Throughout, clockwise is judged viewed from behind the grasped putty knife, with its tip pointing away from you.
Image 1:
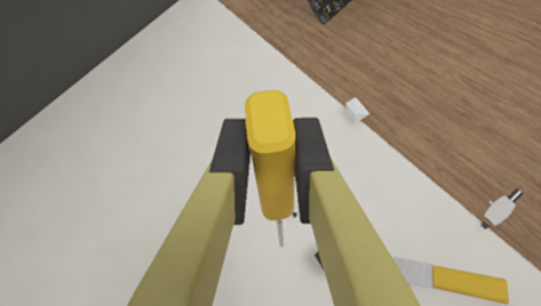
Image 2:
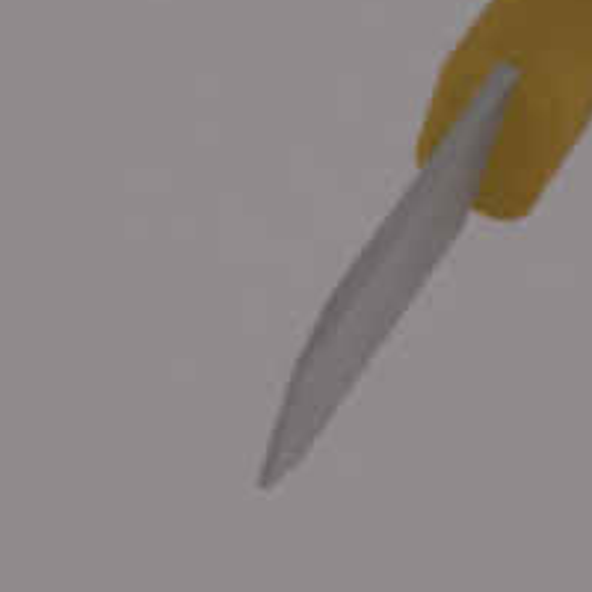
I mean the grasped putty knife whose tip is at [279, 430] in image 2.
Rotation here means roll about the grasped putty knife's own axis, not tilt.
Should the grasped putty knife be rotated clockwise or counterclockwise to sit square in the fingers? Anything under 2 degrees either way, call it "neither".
Clockwise

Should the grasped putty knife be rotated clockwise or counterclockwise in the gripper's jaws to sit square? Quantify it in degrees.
Clockwise, 8 degrees

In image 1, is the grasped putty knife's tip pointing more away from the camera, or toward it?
Away
